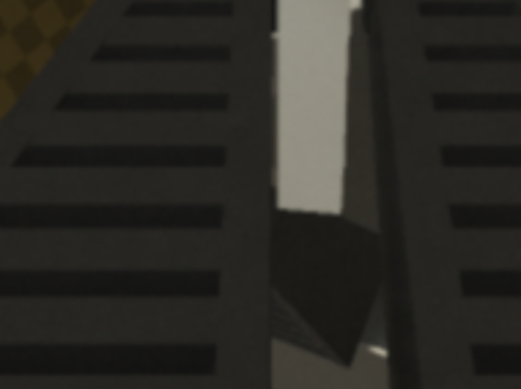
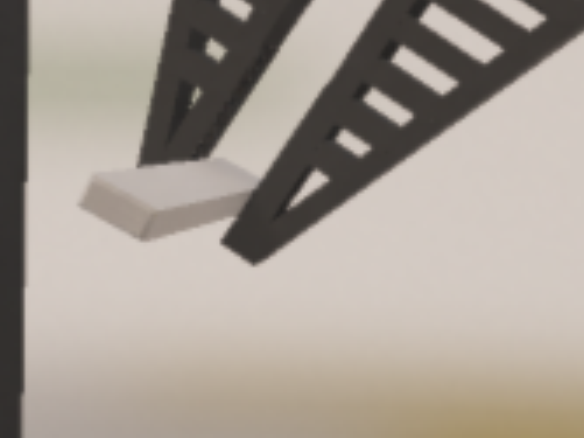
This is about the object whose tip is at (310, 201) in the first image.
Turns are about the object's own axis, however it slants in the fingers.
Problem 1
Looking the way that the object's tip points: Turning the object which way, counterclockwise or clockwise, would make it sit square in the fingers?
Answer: counterclockwise
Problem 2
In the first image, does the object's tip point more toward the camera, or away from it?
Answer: away
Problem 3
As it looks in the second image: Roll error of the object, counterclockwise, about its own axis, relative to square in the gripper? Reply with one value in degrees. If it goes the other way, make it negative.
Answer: 6
